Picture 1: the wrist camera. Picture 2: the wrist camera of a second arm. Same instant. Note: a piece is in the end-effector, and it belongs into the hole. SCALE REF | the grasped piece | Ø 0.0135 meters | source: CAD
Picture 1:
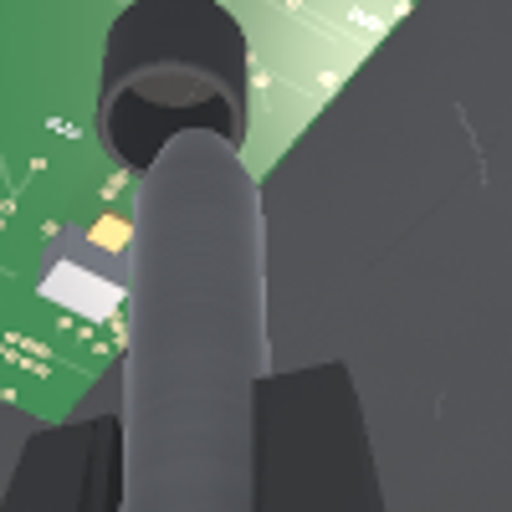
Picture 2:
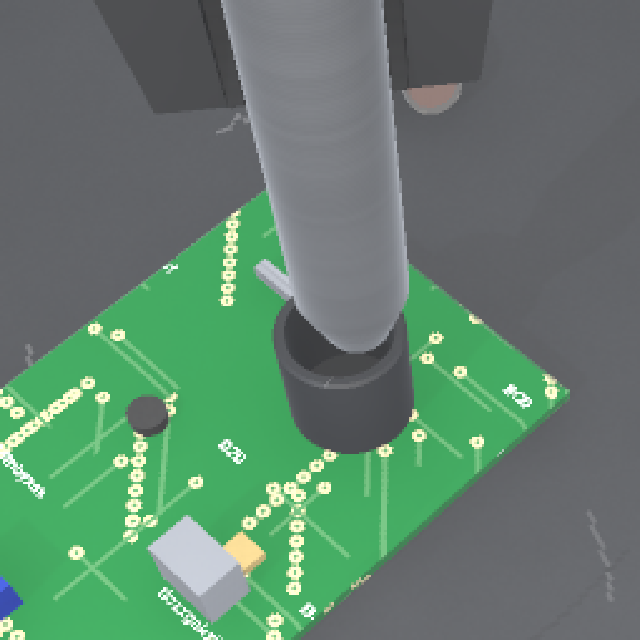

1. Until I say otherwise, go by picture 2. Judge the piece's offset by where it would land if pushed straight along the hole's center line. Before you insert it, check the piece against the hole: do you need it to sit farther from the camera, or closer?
Farther

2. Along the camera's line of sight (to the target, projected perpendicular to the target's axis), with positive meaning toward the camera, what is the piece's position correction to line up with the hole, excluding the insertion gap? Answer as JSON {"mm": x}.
{"mm": -2}

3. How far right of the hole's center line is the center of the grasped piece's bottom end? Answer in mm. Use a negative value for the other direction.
2

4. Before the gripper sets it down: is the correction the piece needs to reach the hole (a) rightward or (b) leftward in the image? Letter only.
b

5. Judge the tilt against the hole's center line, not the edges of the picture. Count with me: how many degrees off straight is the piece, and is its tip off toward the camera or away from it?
5 degrees, away from the camera.

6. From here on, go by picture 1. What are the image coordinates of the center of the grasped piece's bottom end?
[197, 156]

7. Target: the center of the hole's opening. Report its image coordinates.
[171, 125]

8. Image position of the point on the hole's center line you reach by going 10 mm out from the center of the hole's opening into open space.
[167, 179]

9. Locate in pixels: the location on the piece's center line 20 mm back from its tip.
[197, 285]

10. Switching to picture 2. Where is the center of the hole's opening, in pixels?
[339, 330]

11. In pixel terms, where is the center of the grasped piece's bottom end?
[357, 324]

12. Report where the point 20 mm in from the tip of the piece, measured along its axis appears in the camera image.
[339, 219]

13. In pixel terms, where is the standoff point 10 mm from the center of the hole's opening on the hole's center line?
[329, 277]

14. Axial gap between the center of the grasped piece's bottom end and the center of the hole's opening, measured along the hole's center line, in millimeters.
4 mm

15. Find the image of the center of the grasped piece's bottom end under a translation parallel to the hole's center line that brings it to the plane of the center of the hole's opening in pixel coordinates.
[360, 343]

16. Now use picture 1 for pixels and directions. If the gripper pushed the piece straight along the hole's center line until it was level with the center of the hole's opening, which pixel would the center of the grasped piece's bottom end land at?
[198, 136]
